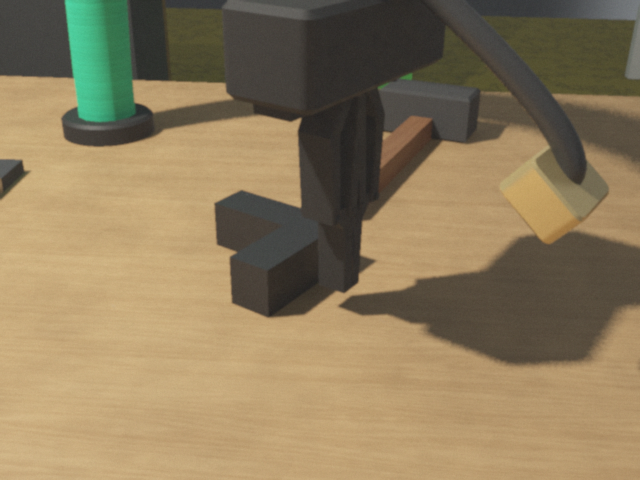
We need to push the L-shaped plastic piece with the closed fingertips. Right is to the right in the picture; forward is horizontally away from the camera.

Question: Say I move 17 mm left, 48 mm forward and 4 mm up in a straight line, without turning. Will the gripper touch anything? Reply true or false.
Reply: true
